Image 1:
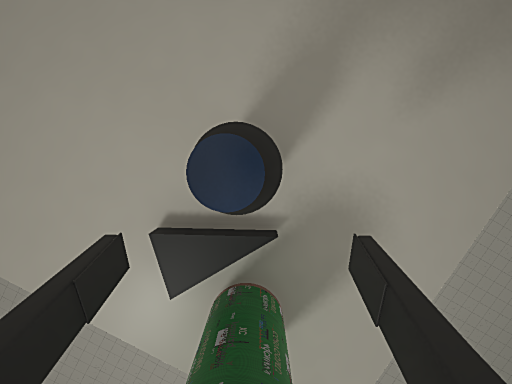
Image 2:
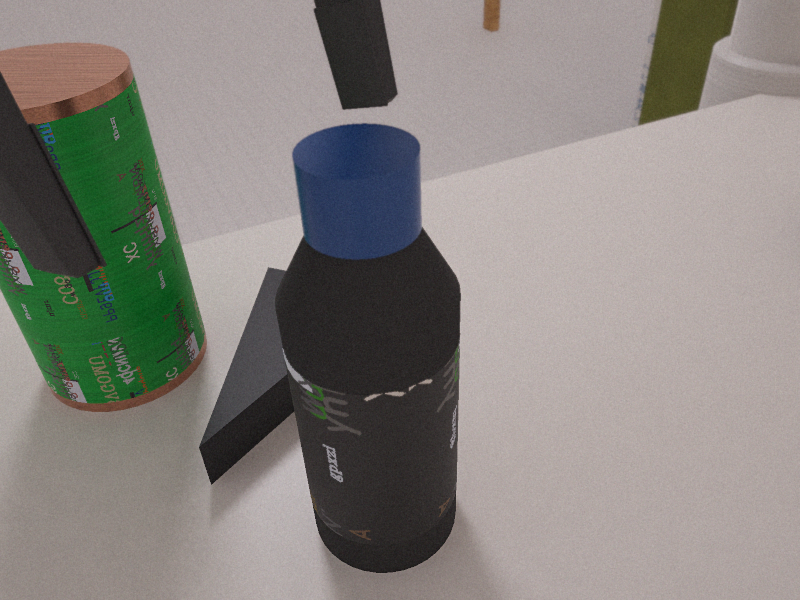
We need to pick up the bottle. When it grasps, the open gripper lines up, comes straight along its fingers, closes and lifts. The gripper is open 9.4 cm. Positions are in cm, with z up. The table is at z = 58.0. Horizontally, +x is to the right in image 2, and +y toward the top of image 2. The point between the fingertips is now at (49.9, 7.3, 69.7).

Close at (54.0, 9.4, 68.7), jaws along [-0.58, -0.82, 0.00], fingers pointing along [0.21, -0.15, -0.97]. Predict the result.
A finger hits the bottle on the way in.
